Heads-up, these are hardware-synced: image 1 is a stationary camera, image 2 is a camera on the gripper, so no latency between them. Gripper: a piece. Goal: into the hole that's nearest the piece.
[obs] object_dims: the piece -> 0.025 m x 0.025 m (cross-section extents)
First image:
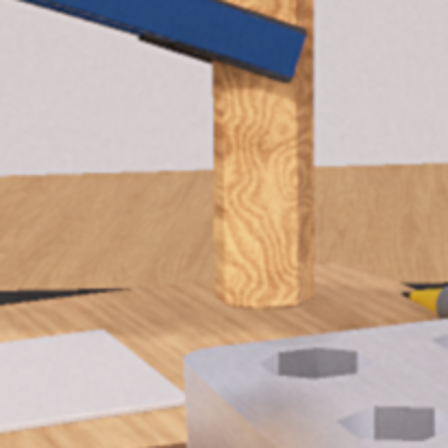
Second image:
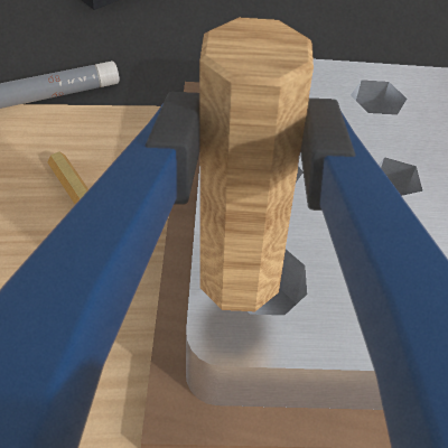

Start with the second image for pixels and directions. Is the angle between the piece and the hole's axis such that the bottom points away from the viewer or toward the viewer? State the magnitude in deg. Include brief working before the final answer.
If it were straight, the piece would be seen about 32° from end-on
It's seen about 34° from end-on
Its rear end leans 34 - 32 = 2° away from the viewer, so its bottom points toward the viewer
Final answer: Toward, 2 degrees

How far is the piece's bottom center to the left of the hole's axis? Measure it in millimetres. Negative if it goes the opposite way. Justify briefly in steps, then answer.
Bottom at [239, 278], hole at [266, 278]
Gap along the axis ≈ 16.1 mm
Pushed straight in, it lands at [236, 303]
Its miss has a component of 25.5 px to the left
Scale that way ≈ 2.85 px/mm
Offset = 25.5 / 2.85 = 8.9 mm
Final answer: 8.9

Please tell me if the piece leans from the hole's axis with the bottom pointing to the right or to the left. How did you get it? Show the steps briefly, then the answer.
Bottom at [239, 278]
50 mm back along its center line: [248, 173]
If it were straight, that would be at [252, 177]
The difference has a component of 5.6 px to the left
At about 3.7 px/mm, that's 5.6 / 3.7 = 1.5 mm
Its rear end leans asin(1.5 / 50) = 2° that way, so its bottom points to the right
Final answer: Right

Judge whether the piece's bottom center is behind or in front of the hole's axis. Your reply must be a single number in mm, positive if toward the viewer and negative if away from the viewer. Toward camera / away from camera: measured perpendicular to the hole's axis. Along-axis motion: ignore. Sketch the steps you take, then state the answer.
The second image: bottom at [239, 278], hole at [266, 278]
The first image: bottom at [264, 300], hole at [315, 362]
Let g be the gap along the axis, d the offset away from the second image's camera, and s the offset to the right in the second image
s ≈ -9.0 mm
In the second image it looks -1.8 mm out along the axis: 0.53 g + 0.84 d + 0.03 s = -1.8
In the first image it looks 17.2 mm out along the axis: 0.96 g + 0.06 d - 0.27 s = 17.2
Solving: g = 16.1 mm, d = -12.0 mm
Final answer: 12.0
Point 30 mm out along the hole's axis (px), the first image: [313, 254]
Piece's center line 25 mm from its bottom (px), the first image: [264, 209]
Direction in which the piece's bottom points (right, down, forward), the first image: [0.03, 0.97, 0.26]
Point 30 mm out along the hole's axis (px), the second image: [275, 227]
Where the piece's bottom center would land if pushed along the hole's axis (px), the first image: [266, 357]
